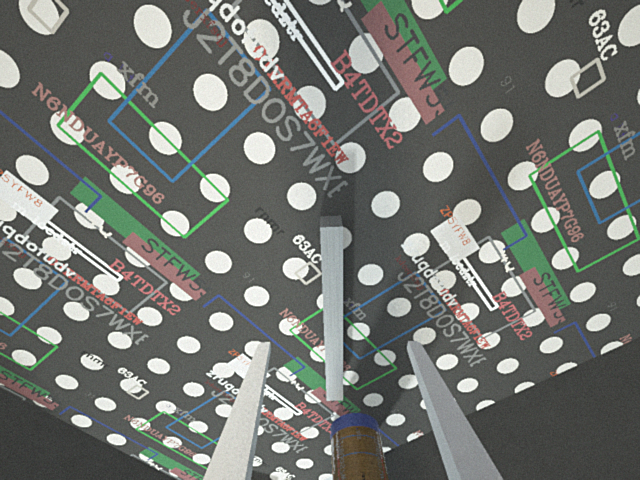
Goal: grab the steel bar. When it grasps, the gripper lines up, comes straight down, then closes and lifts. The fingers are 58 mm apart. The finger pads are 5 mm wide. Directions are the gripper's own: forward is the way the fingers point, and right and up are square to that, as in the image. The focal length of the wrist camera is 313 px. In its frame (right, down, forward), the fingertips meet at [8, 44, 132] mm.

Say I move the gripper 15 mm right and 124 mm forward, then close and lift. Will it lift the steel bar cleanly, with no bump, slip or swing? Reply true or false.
false
